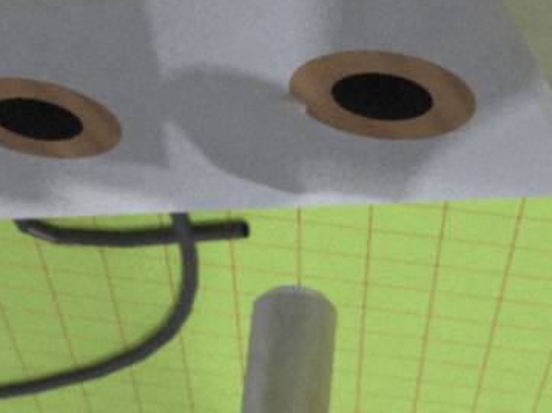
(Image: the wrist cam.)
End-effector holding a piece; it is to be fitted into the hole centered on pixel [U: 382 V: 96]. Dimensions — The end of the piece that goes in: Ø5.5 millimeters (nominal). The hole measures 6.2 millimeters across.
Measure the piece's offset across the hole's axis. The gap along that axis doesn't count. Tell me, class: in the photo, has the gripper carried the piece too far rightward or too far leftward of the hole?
It has carried it too far leftward.
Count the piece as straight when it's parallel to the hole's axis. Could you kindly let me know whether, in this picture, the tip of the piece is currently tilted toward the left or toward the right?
The tip is tilted toward the left.
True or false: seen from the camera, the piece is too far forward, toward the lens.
False
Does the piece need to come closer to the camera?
Yes.
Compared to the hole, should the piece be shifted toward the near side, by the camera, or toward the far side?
Toward the near side, 15.1 mm.
